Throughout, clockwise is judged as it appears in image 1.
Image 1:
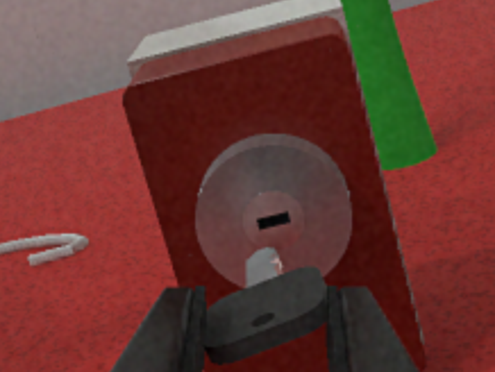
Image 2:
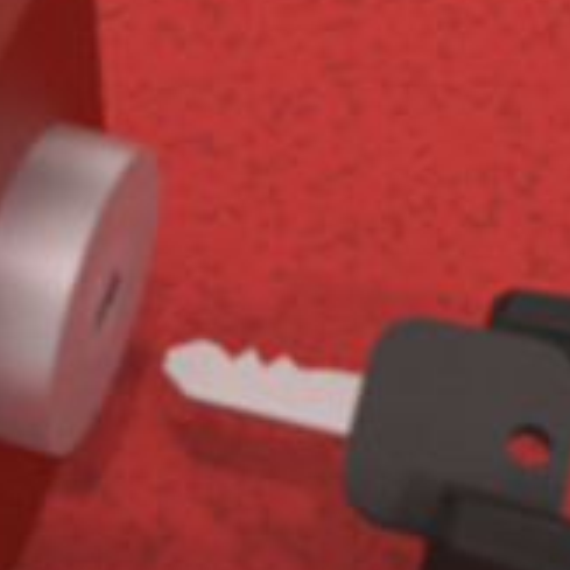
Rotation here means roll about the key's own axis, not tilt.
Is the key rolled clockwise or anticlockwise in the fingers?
Anticlockwise
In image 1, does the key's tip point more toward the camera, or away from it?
Away
